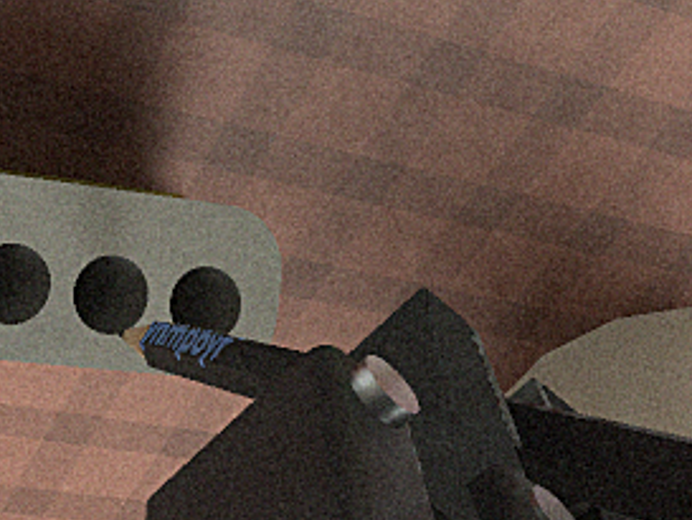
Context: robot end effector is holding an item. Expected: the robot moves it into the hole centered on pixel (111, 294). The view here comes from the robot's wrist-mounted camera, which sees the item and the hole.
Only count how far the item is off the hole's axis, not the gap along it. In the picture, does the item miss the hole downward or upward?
It misses downward in the picture.

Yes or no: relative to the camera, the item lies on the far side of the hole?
Yes

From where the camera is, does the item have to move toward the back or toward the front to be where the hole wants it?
front

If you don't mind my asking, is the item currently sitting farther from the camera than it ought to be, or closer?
farther

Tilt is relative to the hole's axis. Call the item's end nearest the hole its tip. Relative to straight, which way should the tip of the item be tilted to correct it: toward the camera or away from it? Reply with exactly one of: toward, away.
away

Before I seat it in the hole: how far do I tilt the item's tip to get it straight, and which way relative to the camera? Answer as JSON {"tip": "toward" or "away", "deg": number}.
{"tip": "away", "deg": 5}
